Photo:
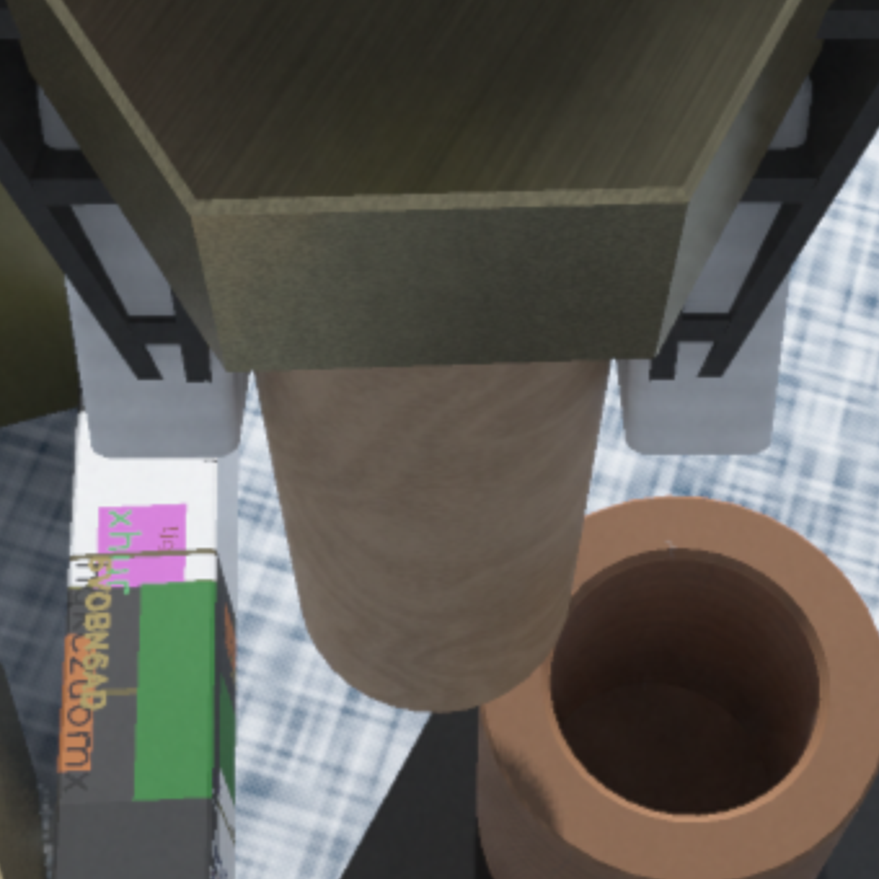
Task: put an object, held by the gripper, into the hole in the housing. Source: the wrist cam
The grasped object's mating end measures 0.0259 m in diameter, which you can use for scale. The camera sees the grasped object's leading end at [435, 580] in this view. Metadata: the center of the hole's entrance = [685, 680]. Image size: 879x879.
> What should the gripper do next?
Swing the object's upper end 3 degrees further from the camera, pivoting on its leading end. Shift the object 25.2 mm to the right and 2.6 mm nearer to the camera. Then slide it straight in.
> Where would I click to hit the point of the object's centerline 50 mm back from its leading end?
[432, 333]
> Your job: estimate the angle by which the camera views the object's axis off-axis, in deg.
21 degrees
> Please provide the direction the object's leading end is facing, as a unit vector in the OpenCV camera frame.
[-0.04, 0.43, 0.90]
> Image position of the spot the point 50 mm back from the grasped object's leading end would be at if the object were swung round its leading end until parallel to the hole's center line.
[424, 304]
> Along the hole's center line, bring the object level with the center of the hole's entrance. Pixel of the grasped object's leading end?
[437, 626]
